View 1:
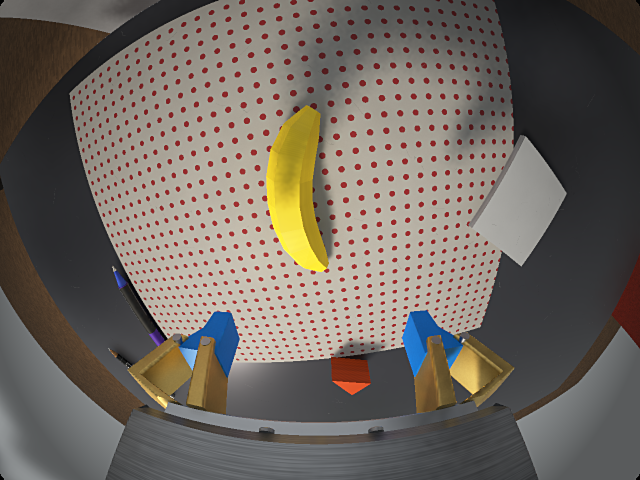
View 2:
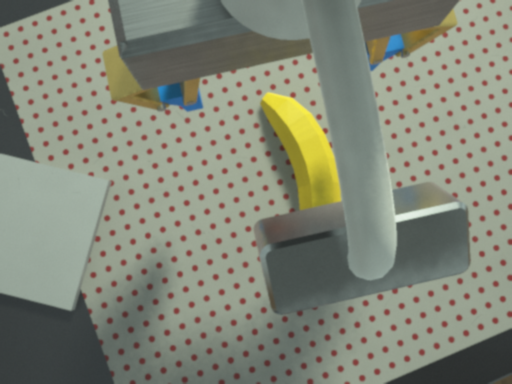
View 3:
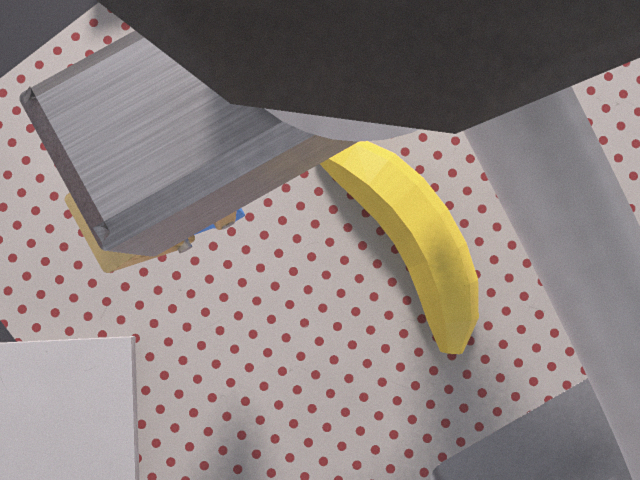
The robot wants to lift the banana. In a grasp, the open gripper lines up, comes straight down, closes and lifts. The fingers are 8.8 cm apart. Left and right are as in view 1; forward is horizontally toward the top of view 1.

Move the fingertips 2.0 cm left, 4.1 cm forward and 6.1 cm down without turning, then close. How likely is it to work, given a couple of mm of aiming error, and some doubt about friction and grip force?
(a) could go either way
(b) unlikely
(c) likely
a

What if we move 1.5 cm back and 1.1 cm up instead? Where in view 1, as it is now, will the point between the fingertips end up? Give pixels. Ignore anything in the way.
(320, 363)

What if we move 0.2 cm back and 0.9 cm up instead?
(320, 345)
